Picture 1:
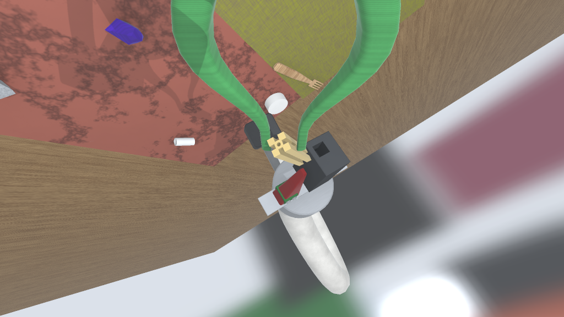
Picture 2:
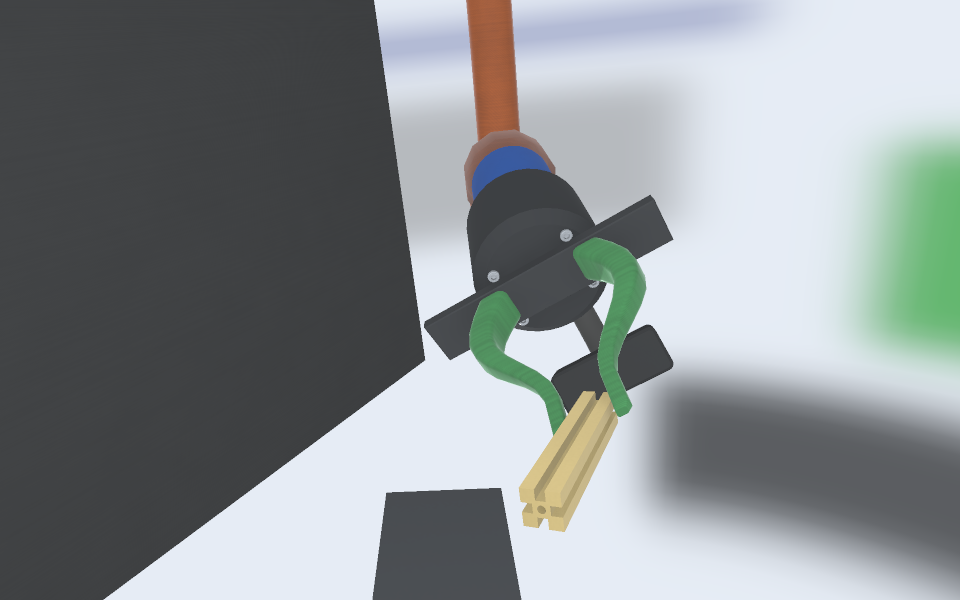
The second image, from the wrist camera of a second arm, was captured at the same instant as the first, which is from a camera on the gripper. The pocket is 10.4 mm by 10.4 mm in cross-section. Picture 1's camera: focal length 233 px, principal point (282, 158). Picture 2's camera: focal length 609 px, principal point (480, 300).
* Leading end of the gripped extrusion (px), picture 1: (302, 157)
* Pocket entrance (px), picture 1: (321, 149)
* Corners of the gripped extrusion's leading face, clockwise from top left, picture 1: (293, 154), (305, 148), (311, 160), (299, 165)
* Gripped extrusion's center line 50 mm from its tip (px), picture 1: (282, 146)
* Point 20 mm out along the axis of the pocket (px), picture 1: (328, 138)
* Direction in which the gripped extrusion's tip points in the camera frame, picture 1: [0.30, 0.11, 0.95]
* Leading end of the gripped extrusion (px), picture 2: (541, 509)
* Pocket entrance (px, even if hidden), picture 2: (459, 530)
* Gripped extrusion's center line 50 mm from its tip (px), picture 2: (595, 415)
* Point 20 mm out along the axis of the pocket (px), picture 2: (456, 479)
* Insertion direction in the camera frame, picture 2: [0.07, 0.28, -0.96]
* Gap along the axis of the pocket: 5.8 mm
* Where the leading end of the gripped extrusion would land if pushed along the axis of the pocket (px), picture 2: (545, 525)
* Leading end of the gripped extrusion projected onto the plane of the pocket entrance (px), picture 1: (301, 159)
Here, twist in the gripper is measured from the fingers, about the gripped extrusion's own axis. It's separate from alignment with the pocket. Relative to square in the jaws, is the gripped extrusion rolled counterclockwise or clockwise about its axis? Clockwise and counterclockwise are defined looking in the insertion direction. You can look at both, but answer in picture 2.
Counterclockwise
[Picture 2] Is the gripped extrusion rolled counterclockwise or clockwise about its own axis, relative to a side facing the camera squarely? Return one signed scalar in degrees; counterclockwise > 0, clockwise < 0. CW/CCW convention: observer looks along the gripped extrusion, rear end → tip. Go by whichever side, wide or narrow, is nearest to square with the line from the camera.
-31
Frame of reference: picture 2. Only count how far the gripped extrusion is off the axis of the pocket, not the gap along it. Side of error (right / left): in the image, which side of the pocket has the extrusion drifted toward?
Right
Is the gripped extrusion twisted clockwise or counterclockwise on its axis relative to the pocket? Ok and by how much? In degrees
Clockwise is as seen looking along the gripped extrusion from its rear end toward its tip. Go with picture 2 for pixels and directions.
Clockwise, 8 deg
